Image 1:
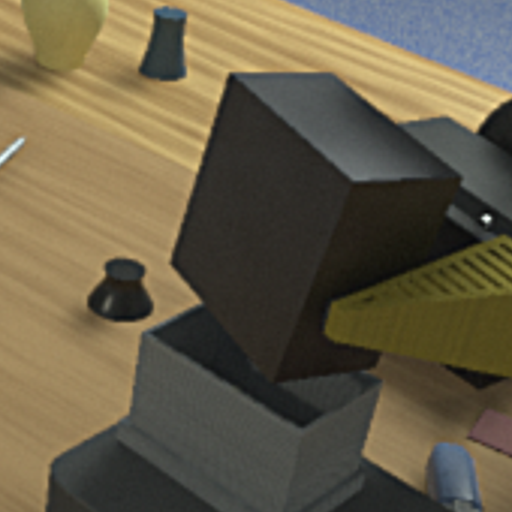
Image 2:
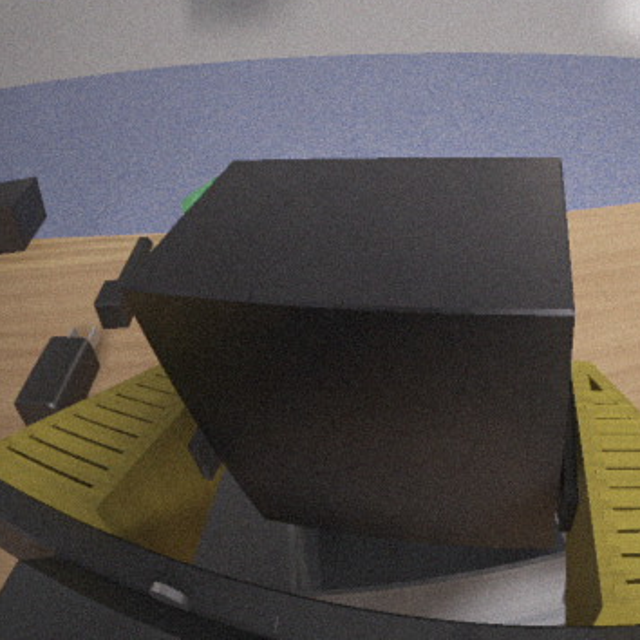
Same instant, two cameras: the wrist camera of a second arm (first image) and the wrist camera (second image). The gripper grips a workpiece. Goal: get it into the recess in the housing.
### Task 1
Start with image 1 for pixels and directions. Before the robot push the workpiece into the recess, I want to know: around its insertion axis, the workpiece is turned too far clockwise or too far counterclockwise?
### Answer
Too far clockwise
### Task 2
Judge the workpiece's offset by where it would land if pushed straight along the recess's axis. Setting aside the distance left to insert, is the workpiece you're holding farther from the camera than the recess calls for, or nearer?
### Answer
Nearer
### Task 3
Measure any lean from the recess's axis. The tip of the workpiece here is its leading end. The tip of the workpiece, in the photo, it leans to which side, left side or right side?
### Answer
left
